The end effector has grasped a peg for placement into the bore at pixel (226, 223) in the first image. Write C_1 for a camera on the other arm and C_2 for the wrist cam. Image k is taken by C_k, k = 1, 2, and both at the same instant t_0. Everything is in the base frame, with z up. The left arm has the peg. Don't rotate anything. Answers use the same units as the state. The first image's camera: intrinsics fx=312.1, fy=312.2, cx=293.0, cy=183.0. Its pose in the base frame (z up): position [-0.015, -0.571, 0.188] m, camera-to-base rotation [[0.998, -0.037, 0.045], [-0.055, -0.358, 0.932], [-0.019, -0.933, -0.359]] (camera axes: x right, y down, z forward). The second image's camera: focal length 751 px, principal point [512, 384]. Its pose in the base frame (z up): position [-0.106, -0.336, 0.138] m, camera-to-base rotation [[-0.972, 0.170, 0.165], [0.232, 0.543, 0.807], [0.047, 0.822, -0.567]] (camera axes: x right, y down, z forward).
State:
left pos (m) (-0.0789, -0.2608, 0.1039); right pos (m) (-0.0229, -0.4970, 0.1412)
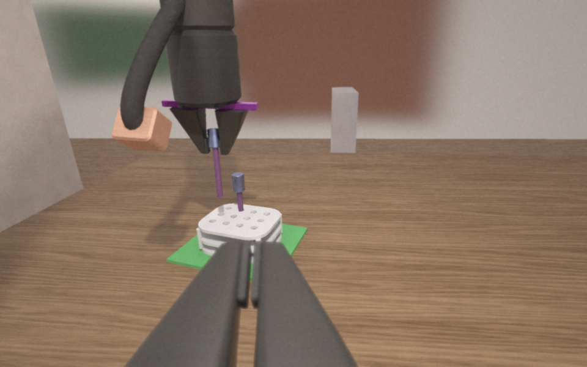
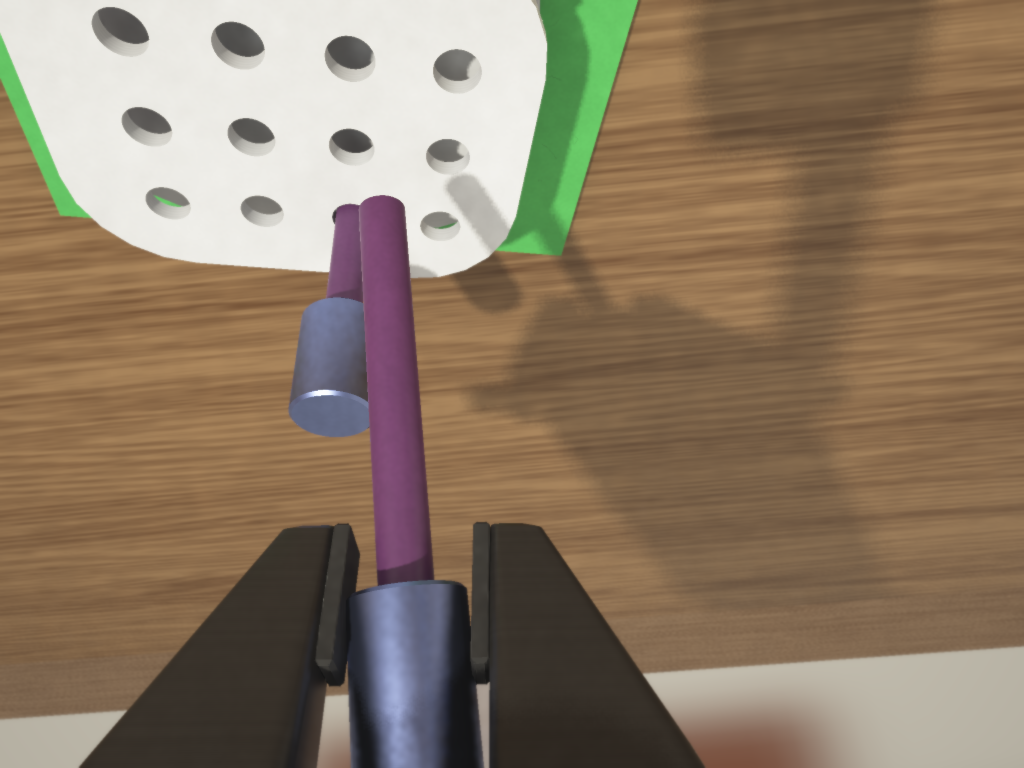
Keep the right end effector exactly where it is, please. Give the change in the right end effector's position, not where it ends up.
(0.0000, 0.0000, 0.0000)
